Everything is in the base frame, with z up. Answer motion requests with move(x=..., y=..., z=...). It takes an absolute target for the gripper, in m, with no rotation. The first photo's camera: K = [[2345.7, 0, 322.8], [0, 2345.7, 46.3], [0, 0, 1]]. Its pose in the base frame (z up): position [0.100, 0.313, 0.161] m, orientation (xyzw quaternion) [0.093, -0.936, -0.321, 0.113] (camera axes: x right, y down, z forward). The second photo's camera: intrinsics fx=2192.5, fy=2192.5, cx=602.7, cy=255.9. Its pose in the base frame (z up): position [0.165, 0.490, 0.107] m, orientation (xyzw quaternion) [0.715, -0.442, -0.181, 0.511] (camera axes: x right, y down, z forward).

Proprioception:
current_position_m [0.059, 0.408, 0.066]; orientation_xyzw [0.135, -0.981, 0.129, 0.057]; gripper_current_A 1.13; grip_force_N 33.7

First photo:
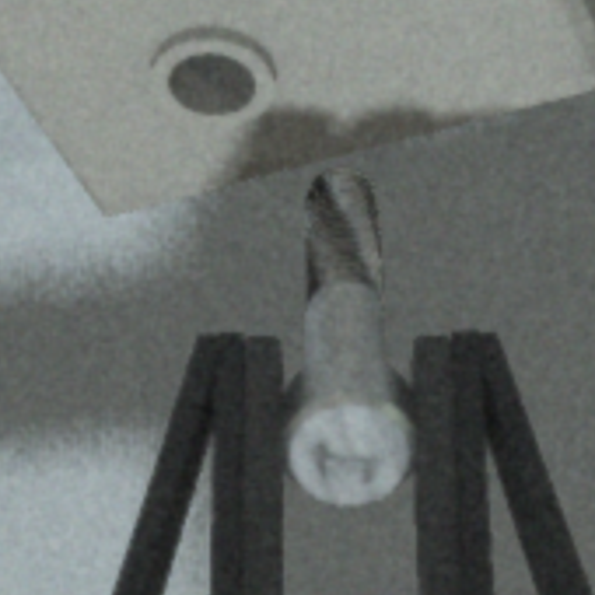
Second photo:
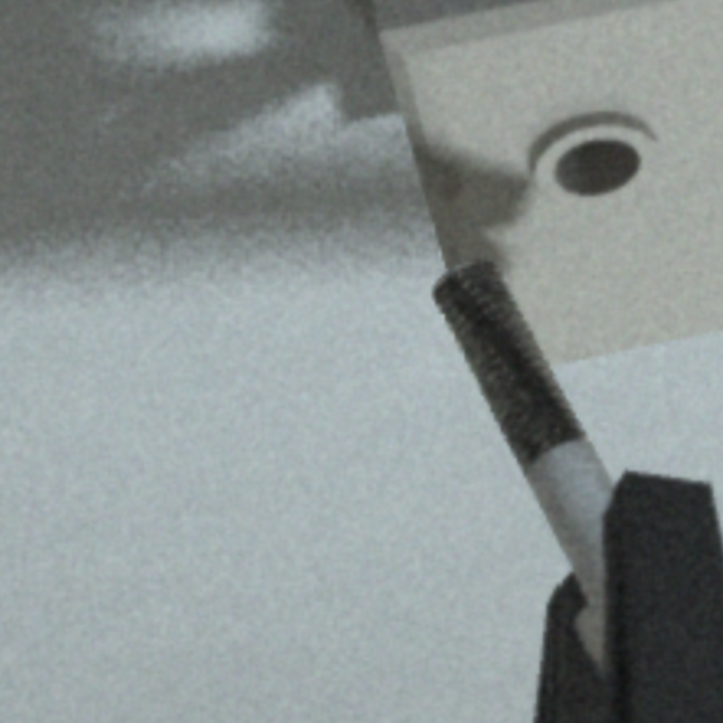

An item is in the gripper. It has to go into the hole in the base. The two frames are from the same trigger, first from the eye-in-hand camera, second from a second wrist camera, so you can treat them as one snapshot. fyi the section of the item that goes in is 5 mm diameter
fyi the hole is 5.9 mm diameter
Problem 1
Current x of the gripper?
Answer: 0.059
